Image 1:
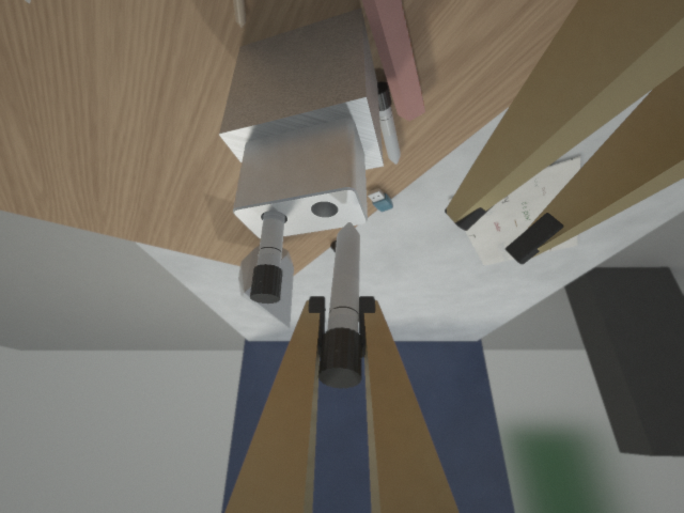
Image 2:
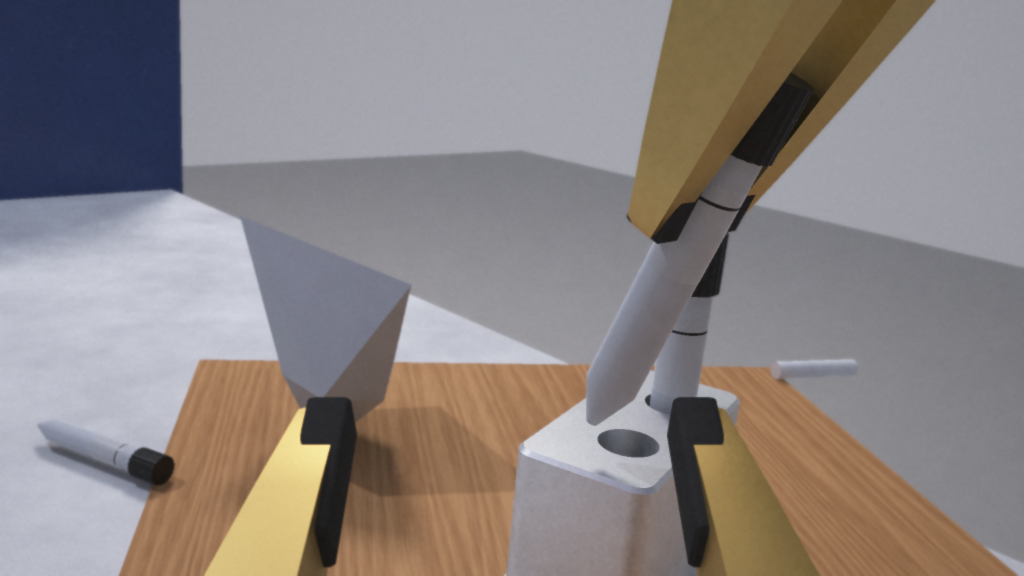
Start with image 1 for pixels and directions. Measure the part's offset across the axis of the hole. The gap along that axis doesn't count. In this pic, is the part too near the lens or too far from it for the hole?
Too far
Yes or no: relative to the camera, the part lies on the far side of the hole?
Yes
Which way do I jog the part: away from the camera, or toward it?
toward
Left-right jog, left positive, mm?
11.0 mm
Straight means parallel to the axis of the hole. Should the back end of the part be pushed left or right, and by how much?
Right, 4°
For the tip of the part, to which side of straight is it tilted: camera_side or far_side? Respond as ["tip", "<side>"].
["tip", "far_side"]
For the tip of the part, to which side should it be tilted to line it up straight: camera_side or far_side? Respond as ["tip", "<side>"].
["tip", "camera_side"]
